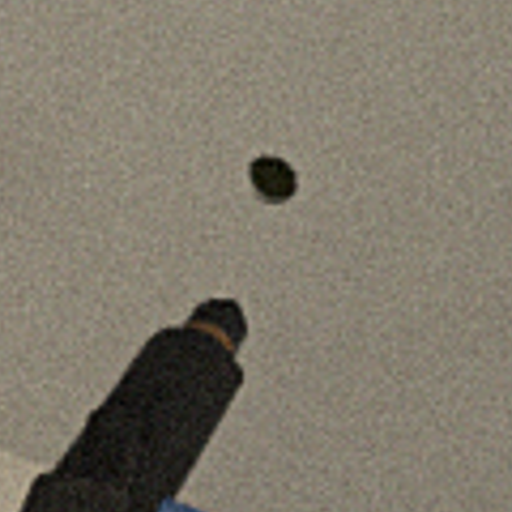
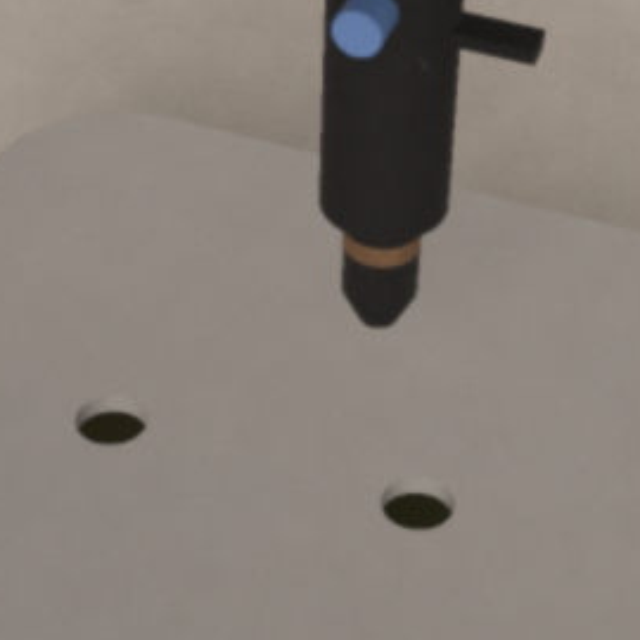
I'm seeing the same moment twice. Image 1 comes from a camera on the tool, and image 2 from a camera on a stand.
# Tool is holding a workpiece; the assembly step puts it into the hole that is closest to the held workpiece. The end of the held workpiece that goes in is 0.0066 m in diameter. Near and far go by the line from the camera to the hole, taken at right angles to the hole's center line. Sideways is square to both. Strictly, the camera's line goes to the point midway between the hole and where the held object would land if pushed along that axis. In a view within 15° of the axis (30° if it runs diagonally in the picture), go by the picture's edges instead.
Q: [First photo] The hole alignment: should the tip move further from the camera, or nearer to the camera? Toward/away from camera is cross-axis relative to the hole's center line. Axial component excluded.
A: Nearer

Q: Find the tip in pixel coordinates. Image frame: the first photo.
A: (227, 310)

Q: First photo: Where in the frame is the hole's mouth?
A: (270, 180)

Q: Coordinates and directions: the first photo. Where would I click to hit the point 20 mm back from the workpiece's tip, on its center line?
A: (164, 409)

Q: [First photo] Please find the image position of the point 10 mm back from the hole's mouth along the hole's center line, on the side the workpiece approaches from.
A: (247, 216)

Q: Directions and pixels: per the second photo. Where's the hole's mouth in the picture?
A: (417, 503)

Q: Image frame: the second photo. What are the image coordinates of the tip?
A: (378, 316)

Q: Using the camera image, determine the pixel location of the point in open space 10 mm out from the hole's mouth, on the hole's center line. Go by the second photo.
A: (423, 425)

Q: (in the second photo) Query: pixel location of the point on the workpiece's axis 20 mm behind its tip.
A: (387, 129)

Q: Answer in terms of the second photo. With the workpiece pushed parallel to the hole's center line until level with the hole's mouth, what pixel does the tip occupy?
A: (367, 514)

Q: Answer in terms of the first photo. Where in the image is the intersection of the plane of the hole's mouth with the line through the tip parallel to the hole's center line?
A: (287, 214)

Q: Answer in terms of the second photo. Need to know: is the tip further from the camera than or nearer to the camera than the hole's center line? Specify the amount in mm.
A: 1.9 mm nearer

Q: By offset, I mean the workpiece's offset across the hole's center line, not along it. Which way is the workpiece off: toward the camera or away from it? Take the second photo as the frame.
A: Toward the camera, 1.9 mm.
